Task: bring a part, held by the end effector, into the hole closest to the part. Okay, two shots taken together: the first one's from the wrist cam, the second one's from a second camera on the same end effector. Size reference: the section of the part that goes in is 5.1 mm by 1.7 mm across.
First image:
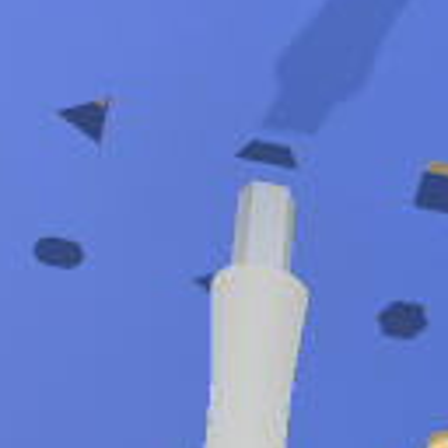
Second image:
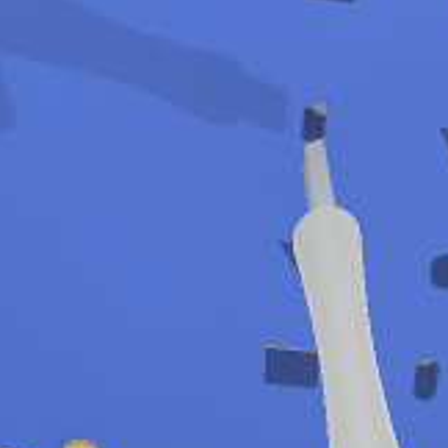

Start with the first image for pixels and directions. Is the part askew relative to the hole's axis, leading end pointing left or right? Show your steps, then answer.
Leading end at [269, 190]
20 mm back along its center line: [253, 362]
If it were straight, that would be at [273, 336]
The difference has a component of 21.2 px left
At about 12.63 px/mm, that's 21.2 / 12.63 = 1.7 mm
Its rear end leans asin(1.7 / 20) = 5° that way, so its leading end points right
=> right

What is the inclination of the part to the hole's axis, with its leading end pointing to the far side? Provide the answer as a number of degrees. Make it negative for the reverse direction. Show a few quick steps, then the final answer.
If it were straight, the part would be seen about 35° from end-on
It's seen about 44° from end-on
Its rear end leans 44 - 35 = 9° to the far side, so its leading end points to the near side
=> -9

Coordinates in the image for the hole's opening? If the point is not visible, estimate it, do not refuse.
[268, 153]

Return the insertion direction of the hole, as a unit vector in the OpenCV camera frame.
[0.10, -0.48, 0.87]

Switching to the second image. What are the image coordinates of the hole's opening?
[313, 125]

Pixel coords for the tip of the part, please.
[312, 157]

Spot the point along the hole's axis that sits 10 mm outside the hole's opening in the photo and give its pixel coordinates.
[309, 183]

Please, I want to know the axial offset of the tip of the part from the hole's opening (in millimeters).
5.7

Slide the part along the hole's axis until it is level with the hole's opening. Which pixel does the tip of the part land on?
[314, 125]

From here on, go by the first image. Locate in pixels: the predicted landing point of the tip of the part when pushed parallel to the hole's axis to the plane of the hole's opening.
[268, 154]
